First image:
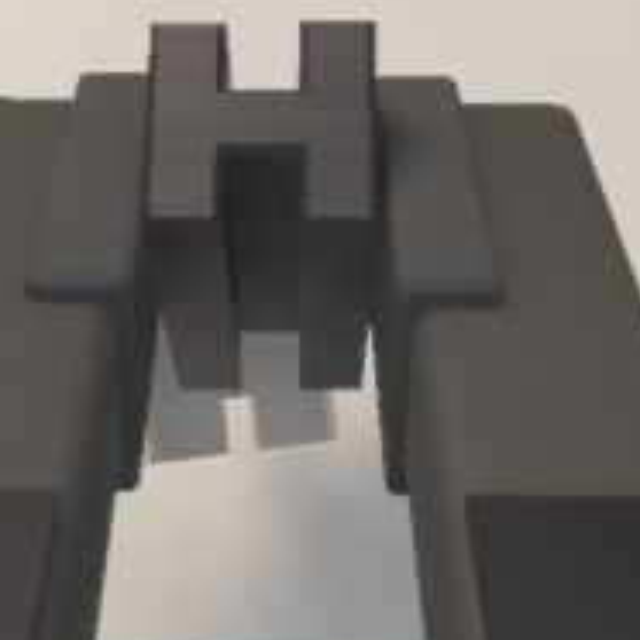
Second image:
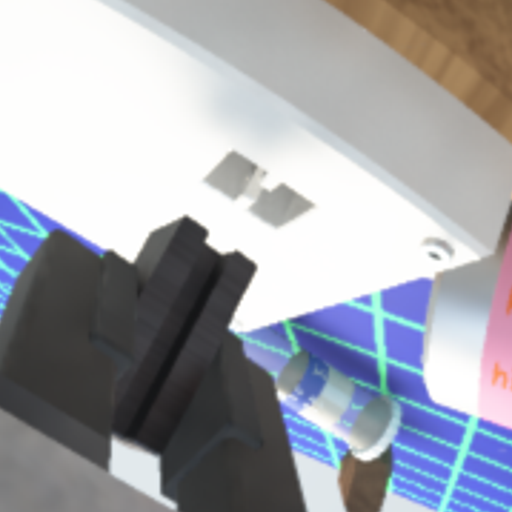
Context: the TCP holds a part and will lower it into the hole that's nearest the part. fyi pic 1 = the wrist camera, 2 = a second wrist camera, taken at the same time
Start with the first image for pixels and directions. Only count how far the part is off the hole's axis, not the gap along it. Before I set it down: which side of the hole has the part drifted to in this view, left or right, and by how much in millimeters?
Right, 3.3 millimeters

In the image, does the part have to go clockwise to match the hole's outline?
No.

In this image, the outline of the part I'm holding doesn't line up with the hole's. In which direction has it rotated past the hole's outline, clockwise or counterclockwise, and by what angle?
Clockwise, 7.8°.
